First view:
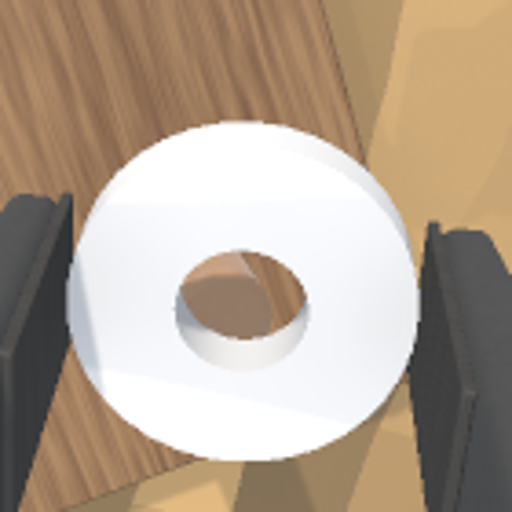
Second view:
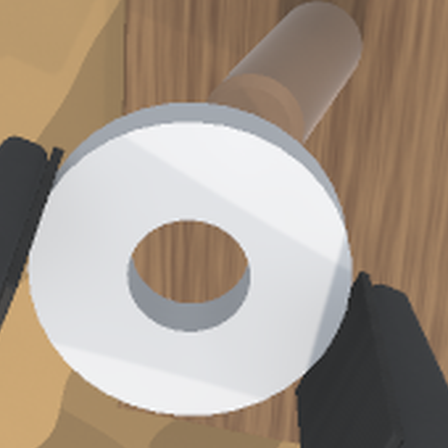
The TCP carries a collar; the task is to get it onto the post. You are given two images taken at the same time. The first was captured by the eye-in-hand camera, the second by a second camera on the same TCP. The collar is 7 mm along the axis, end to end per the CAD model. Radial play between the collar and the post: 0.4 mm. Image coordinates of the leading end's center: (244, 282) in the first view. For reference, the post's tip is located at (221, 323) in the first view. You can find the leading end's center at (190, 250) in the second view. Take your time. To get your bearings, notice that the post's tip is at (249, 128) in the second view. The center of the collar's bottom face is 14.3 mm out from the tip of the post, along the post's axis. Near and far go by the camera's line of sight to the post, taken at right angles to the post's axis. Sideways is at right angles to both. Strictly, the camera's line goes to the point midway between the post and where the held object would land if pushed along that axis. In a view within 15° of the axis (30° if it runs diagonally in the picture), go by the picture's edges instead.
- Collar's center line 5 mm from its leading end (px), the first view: (242, 303)
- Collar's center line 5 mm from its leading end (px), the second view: (189, 269)
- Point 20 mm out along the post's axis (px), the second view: (200, 188)
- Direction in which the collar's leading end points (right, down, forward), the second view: [0.06, -0.45, 0.89]
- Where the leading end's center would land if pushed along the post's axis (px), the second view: (225, 204)
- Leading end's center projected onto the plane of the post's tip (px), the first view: (216, 238)

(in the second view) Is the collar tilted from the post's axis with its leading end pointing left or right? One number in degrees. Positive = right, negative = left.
-15

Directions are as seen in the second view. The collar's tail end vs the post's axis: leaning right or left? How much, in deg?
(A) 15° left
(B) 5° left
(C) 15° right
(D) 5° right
C

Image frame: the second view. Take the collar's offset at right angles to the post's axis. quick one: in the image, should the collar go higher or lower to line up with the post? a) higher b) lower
a

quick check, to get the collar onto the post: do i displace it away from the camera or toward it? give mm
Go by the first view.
away from the camera, 9.3 mm

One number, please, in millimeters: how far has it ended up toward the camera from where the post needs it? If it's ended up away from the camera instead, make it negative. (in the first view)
+9.3 mm
